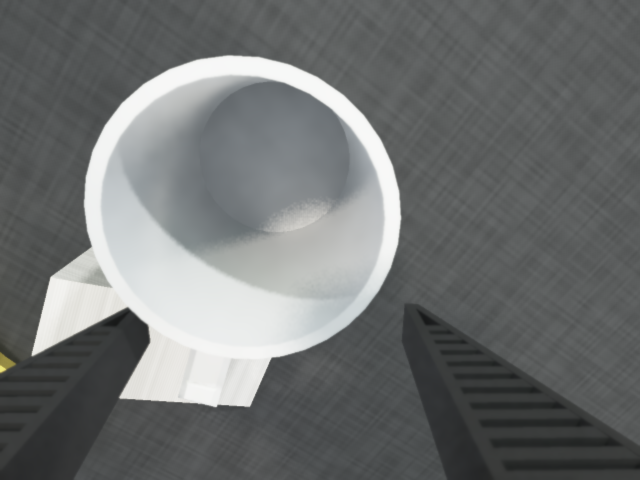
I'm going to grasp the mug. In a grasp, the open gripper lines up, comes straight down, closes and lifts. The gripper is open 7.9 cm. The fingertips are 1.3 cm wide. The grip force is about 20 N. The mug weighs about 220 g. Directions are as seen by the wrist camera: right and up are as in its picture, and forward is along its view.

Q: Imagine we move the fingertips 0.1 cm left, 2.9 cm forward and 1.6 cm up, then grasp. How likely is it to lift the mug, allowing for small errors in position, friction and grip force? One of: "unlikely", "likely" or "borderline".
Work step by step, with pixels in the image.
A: Open fingertips: (174, 265) and (384, 265)
Their height above the table: 4.4 cm
Way in: clear.
The fingers overlap it by 5.7 cm from their tips.
Width at the pads: 5.1 cm
Once gripped, the pads press on it head-on.
Weight: about 220 g
Center of mass: (261, 195), 2.6 cm horizontally from the middle of where it's gripped
The pads can hold that.
Answer: likely

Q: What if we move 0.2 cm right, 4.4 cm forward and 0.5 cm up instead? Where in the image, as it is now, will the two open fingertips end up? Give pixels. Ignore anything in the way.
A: (194, 291) and (388, 291)

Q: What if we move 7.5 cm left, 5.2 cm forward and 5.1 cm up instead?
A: (19, 179) and (206, 180)
